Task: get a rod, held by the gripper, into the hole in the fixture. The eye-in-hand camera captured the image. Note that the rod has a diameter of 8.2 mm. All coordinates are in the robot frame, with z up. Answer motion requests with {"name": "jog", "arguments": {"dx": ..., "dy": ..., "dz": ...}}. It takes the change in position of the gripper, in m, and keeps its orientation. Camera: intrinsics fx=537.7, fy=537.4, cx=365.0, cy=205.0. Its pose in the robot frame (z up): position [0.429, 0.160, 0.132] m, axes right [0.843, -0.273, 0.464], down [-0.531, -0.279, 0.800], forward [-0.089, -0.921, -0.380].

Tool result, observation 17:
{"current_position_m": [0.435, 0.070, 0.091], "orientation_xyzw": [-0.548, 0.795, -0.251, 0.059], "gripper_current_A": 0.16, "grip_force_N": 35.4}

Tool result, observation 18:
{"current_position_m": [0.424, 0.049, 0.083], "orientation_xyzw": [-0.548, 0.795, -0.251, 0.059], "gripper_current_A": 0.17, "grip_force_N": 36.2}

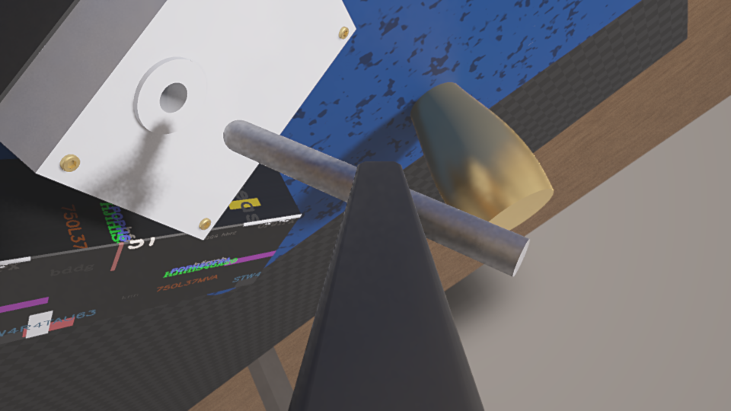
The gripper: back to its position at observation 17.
{"name": "jog", "arguments": {"dx": 0.011, "dy": 0.021, "dz": 0.008}}
